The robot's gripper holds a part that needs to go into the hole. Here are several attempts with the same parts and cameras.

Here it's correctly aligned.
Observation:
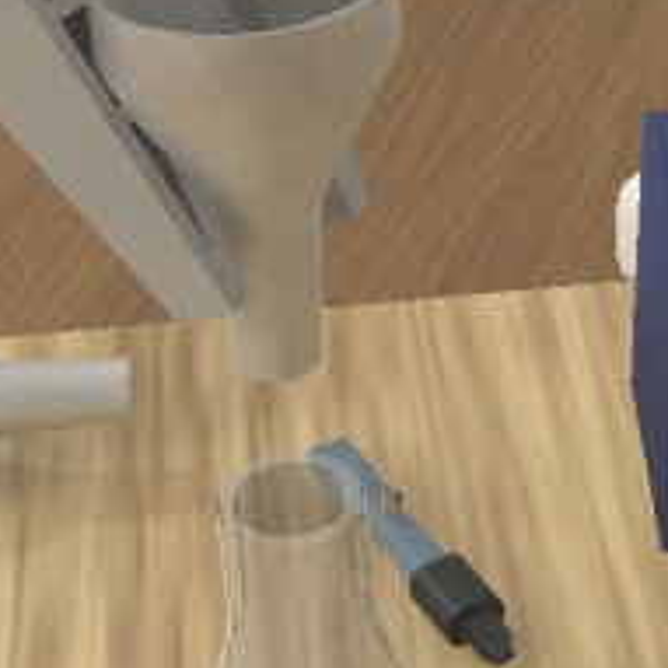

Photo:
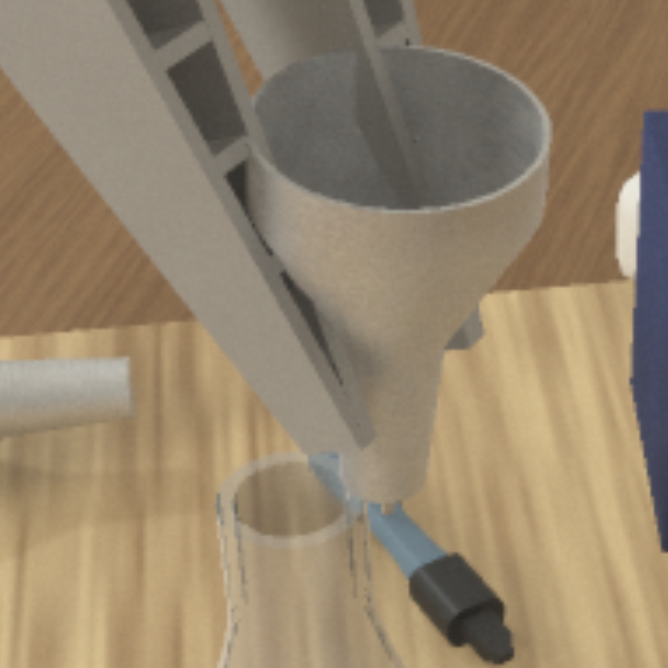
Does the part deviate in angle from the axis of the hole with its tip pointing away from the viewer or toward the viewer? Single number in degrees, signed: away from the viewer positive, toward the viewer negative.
+3.7
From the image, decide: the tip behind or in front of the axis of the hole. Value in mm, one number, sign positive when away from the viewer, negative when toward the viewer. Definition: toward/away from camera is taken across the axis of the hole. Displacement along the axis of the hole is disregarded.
-3.0
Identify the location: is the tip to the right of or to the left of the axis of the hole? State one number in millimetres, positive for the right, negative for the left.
+12.7
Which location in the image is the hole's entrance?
(291, 498)
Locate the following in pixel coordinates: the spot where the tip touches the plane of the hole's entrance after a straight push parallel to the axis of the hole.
(385, 504)

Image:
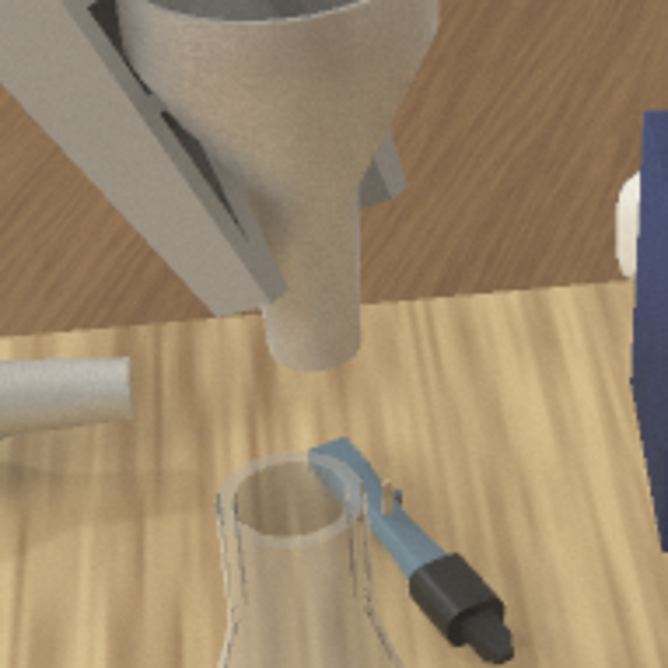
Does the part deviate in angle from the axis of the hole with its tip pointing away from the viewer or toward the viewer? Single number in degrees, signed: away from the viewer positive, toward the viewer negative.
+1.4
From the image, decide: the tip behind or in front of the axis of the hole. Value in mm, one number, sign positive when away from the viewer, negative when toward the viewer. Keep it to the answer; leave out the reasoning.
-5.5
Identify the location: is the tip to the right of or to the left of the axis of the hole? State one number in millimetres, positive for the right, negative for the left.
+5.0
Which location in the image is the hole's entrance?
(291, 498)
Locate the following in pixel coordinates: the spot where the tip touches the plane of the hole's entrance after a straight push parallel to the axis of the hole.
(330, 521)

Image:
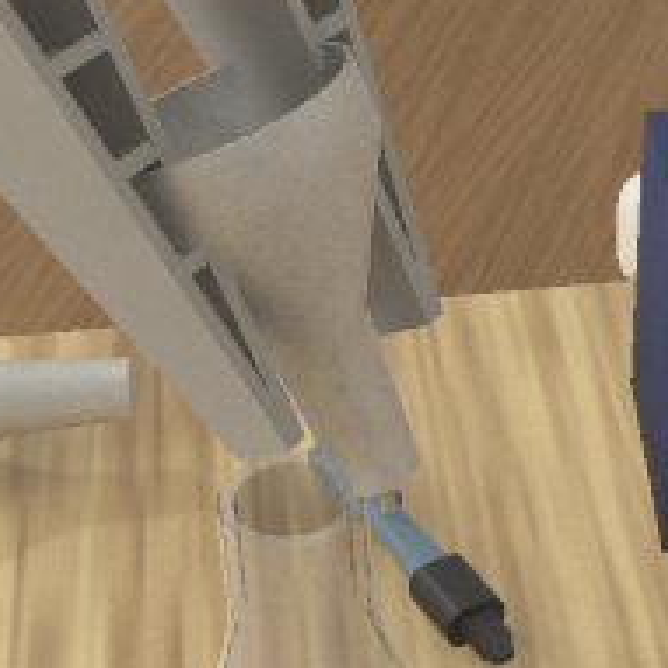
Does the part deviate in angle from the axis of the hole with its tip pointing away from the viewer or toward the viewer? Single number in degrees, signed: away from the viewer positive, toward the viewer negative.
-12.2
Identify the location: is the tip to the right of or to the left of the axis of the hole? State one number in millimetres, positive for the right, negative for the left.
+12.4
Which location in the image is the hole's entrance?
(291, 498)
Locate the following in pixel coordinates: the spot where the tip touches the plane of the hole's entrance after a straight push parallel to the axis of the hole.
(382, 493)

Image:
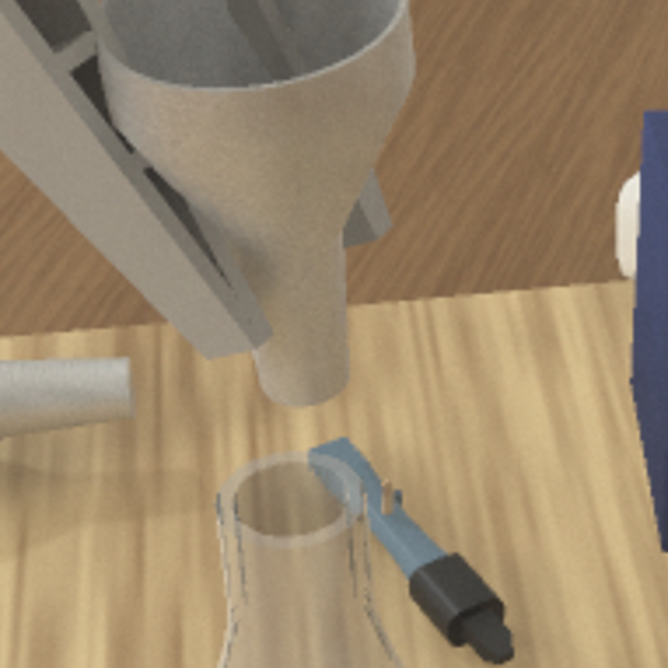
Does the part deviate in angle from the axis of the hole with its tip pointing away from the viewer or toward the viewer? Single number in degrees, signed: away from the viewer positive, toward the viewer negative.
+3.2
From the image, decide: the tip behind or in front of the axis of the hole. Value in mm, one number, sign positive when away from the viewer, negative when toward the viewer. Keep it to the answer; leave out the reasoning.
-1.3
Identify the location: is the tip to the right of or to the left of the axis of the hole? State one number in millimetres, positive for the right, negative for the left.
+3.4
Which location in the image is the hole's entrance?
(291, 498)
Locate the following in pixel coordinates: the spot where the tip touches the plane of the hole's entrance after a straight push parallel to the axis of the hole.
(316, 502)

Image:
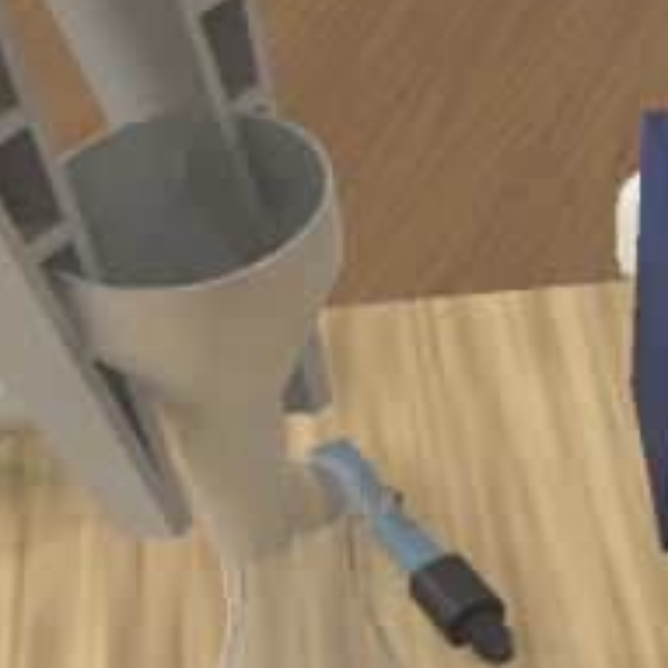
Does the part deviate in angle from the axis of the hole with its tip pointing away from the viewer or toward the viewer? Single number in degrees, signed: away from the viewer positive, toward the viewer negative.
+4.0
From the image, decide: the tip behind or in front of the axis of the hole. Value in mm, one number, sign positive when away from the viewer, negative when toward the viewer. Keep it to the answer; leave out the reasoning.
-6.9
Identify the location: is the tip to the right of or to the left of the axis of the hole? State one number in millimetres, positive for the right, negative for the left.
-5.7
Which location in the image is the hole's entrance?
(291, 498)
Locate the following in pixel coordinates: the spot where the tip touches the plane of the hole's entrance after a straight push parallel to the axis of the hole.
(252, 536)

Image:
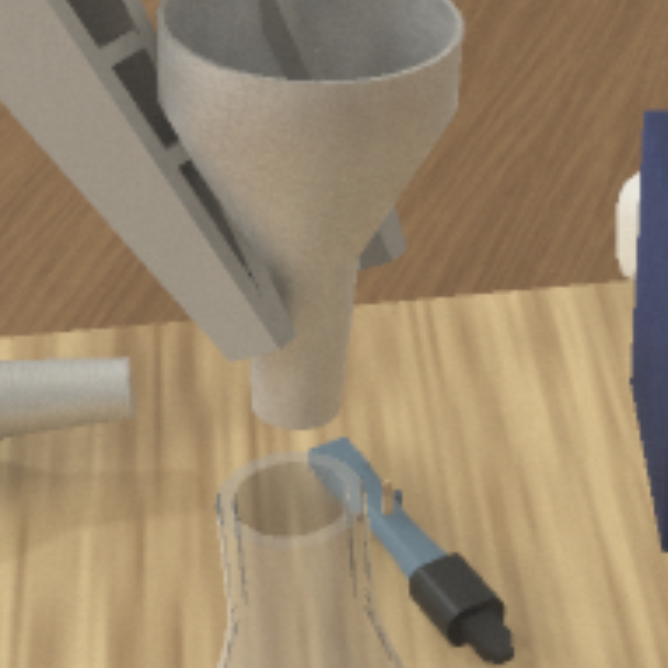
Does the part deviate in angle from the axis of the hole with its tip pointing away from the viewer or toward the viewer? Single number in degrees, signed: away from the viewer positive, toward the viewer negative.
-2.3
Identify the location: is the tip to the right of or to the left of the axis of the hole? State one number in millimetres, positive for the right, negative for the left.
+1.9
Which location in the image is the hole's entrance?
(291, 498)
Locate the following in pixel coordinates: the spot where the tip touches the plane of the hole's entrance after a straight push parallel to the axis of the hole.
(304, 497)

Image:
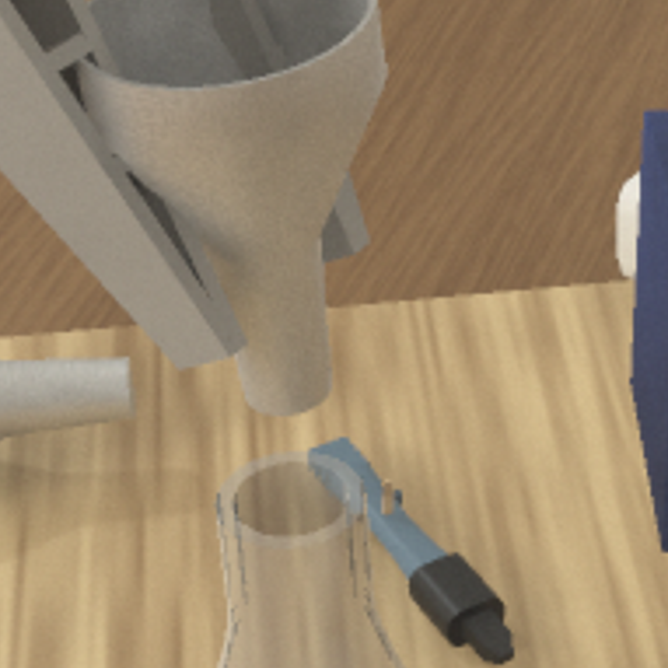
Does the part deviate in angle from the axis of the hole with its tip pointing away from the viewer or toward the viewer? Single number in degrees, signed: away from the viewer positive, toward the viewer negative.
+0.1
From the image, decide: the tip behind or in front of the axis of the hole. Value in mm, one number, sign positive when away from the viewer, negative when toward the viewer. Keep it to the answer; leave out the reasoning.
+1.4
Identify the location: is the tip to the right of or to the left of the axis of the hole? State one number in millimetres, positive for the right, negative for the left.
+1.1
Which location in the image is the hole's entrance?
(291, 498)
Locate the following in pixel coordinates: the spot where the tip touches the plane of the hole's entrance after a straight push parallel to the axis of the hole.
(298, 491)
